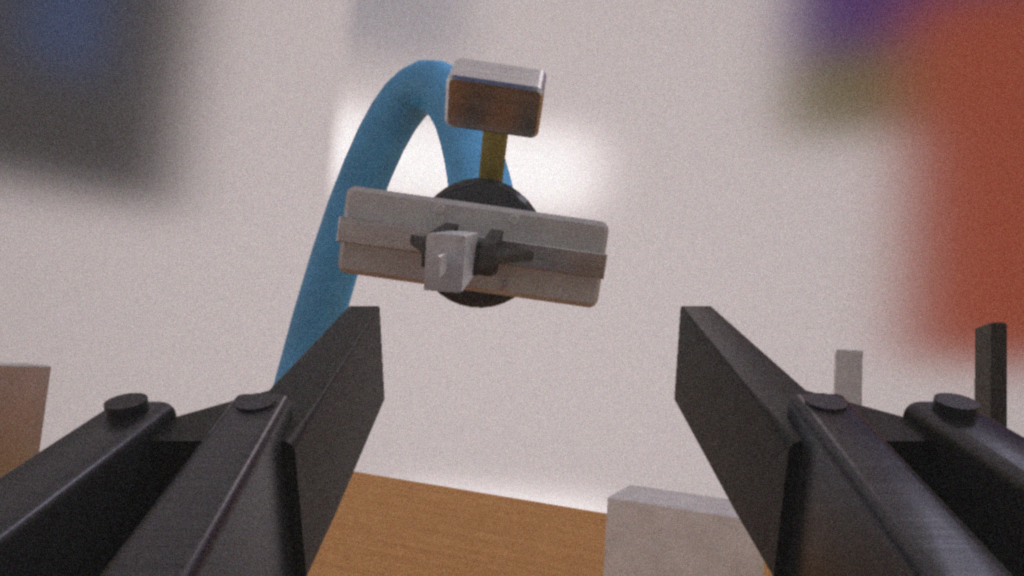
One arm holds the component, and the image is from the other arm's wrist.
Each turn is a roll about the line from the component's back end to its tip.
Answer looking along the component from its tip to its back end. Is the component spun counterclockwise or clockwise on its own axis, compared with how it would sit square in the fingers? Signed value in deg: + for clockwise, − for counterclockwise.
-4
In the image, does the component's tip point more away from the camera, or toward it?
toward
